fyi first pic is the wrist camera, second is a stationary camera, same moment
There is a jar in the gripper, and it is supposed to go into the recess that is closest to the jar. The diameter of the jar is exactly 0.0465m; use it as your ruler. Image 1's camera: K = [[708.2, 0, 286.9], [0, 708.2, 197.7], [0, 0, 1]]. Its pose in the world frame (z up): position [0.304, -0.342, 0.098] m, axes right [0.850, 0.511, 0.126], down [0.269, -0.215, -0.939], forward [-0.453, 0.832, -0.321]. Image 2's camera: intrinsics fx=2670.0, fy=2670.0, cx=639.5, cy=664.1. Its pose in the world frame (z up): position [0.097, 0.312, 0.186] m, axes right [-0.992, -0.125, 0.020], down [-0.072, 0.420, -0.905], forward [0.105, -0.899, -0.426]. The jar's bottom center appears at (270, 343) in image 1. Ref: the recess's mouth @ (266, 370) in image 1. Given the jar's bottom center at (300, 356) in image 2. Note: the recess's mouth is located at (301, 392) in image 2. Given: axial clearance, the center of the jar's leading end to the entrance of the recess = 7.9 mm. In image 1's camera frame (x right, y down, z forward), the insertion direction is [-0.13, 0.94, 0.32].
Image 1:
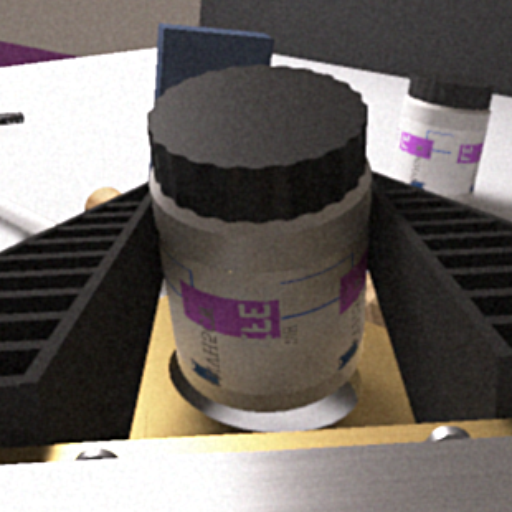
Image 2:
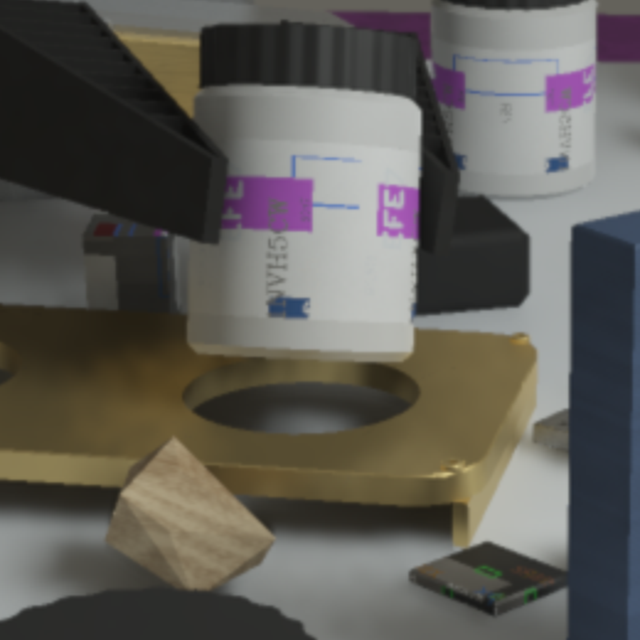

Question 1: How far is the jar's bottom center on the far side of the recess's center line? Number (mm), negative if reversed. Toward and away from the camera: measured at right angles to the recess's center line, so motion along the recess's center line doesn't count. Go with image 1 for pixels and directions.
0.0
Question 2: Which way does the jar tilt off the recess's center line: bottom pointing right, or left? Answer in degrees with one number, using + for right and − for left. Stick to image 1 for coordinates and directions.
8
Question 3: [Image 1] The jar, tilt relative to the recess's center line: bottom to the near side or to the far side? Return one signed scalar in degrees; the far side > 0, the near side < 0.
16
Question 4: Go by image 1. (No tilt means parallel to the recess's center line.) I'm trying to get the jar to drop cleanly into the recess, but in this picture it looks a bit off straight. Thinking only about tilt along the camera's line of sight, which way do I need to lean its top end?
Away from the camera
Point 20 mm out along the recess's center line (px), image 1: (275, 299)
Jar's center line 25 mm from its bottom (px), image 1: (266, 266)
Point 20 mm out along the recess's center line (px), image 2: (298, 300)
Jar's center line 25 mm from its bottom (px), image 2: (303, 234)
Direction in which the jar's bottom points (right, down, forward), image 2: [-0.05, 0.99, 0.13]
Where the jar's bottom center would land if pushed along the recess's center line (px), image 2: (301, 392)
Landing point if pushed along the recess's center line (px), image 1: (266, 370)
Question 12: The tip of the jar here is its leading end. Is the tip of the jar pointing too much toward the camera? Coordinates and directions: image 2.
Yes
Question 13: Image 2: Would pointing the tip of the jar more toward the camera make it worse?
Yes
